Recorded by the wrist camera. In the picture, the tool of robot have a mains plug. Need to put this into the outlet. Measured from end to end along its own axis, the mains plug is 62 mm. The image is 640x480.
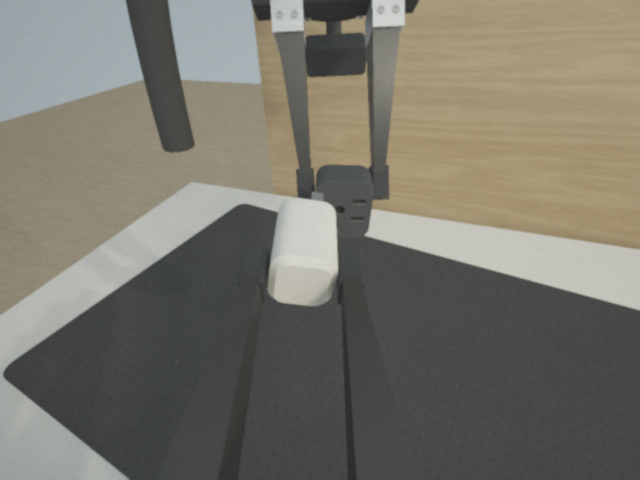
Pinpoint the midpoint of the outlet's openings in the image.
(349, 210)
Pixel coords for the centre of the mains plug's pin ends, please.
(306, 201)
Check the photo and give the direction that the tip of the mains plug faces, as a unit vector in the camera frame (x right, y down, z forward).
[0.01, -0.66, 0.75]
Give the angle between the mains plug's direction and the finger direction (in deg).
0 degrees
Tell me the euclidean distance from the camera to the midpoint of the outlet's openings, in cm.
21.6 cm
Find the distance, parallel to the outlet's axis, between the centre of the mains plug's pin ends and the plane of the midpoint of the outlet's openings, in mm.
10.0 mm
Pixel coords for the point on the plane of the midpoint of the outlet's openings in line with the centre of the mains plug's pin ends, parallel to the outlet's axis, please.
(307, 191)
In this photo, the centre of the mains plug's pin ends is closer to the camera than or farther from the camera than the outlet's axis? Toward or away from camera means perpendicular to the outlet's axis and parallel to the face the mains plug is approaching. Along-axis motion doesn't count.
Closer
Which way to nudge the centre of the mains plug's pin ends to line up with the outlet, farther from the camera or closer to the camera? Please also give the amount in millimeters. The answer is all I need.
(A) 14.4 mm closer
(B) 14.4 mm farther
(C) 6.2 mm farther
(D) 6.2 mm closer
B
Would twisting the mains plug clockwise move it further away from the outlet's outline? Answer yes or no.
Yes
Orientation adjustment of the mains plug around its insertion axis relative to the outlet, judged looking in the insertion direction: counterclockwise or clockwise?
counterclockwise
